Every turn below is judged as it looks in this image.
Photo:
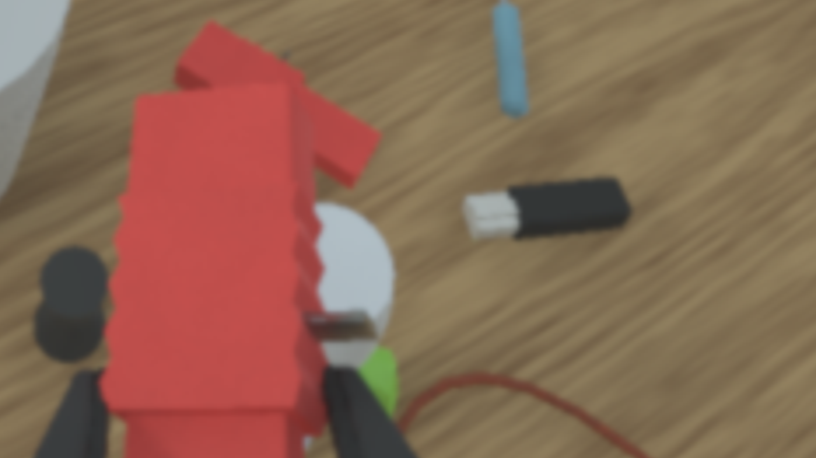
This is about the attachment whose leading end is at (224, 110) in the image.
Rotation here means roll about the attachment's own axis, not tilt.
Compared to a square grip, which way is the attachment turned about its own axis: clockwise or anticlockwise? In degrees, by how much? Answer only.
19 degrees anticlockwise

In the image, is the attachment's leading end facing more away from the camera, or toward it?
away

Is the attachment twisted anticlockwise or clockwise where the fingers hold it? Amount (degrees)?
19 degrees anticlockwise
